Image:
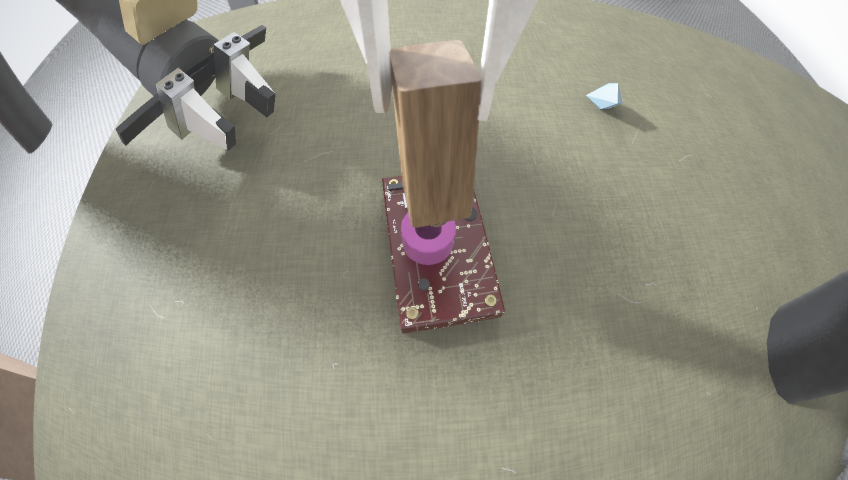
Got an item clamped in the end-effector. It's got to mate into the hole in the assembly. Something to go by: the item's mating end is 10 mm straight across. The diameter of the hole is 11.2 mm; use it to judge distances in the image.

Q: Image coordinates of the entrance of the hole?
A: (428, 227)

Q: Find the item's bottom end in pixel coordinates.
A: (436, 215)

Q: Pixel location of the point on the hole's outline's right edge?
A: (442, 228)

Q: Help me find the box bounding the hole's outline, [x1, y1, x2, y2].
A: [414, 215, 442, 239]

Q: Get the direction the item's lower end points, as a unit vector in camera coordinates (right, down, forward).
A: [0.04, 0.48, 0.88]

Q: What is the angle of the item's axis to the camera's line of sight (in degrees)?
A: 31°

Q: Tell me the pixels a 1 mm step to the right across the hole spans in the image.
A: 2.4

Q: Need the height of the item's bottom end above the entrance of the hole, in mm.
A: 16.4 mm

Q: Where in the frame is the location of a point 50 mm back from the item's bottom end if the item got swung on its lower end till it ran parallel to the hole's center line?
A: (442, 114)

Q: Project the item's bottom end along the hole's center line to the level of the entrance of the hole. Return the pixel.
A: (434, 236)

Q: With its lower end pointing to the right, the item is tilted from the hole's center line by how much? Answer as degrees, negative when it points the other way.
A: +2

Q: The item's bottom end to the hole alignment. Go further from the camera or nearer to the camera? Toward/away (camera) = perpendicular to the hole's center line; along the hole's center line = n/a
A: further

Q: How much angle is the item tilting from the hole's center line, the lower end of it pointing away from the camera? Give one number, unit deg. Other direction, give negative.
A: -1
